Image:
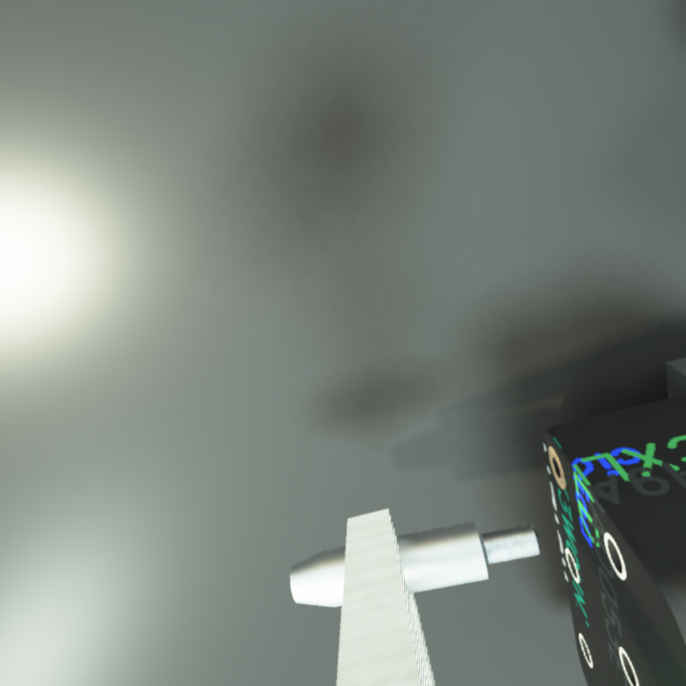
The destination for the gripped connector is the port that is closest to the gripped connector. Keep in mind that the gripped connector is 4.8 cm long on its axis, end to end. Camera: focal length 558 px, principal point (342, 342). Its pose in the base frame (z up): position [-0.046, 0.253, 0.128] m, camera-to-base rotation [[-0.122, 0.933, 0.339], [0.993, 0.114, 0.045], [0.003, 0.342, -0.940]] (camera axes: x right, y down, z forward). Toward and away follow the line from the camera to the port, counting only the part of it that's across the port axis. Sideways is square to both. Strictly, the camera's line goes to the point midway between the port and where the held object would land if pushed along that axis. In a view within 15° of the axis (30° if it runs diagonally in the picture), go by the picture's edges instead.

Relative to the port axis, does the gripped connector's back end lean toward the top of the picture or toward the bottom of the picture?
Up

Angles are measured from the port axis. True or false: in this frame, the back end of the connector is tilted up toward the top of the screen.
True

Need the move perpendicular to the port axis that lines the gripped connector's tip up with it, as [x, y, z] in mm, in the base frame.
[-0.1, -0.1, 8.0]

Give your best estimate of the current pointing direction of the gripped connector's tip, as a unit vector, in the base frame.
[-0.36, 0.93, 0.02]

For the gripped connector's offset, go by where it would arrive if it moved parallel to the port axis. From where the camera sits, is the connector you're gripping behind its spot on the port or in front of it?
Behind

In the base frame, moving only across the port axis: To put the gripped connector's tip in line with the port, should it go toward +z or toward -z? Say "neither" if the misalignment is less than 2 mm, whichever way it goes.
+z

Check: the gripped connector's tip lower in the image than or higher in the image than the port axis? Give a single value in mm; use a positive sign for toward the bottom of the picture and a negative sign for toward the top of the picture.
-5.4

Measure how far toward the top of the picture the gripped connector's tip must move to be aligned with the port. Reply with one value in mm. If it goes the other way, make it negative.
-5.4

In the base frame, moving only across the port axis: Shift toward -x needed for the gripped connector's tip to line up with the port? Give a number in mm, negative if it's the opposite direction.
+0.1
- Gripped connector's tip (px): (538, 538)
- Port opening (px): (614, 555)
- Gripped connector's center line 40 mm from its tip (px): (332, 577)
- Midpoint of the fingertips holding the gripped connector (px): (381, 551)
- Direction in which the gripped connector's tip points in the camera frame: [0.97, -0.22, -0.10]
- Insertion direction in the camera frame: [0.97, -0.24, -0.09]
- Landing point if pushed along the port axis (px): (595, 526)
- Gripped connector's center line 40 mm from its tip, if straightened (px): (333, 582)
